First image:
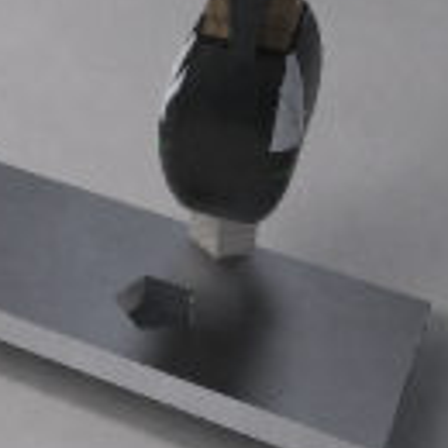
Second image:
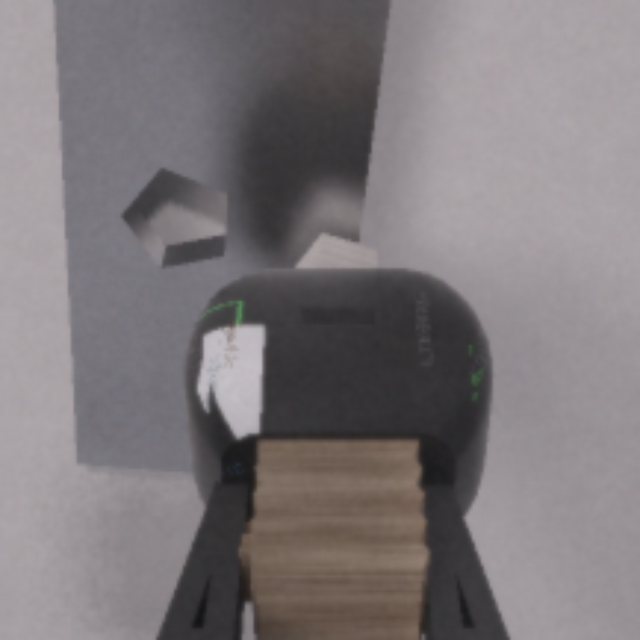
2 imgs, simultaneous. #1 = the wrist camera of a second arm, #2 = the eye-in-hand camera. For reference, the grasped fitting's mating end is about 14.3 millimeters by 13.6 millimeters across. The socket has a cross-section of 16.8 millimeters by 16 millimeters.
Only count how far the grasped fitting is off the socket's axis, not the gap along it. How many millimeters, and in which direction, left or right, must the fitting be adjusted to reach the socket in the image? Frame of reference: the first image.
11.9 mm, left

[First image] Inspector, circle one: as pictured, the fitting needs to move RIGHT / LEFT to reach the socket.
Left

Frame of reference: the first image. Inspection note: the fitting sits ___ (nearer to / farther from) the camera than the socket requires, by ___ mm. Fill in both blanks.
Farther from, 22.4 mm

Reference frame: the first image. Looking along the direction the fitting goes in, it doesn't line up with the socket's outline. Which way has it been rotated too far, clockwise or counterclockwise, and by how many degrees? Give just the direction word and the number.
counterclockwise 6
